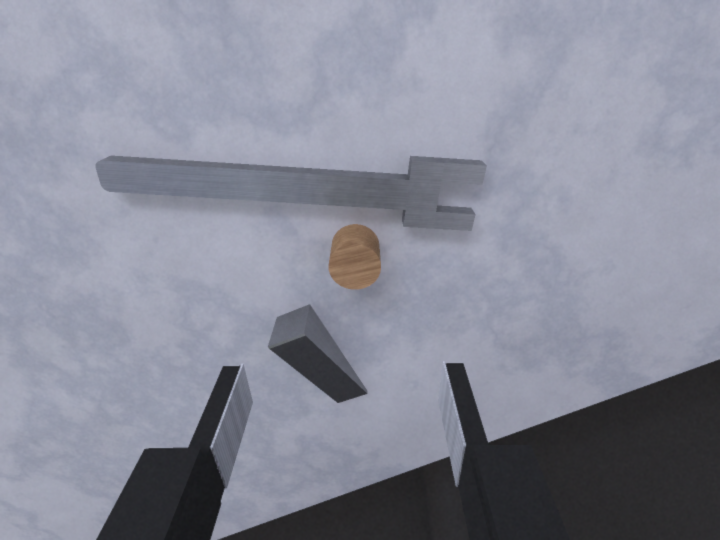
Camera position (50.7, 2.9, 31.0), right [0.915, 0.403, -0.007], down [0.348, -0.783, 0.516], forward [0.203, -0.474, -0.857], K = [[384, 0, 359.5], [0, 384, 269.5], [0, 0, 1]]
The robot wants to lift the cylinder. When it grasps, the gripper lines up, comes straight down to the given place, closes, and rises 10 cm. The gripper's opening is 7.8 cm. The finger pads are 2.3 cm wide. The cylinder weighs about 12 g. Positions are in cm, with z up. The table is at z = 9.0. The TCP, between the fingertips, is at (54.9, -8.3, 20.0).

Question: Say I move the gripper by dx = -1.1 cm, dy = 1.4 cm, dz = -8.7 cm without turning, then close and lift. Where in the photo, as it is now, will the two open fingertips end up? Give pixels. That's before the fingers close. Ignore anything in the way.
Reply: (274, 247) and (409, 245)

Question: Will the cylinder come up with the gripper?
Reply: Yes
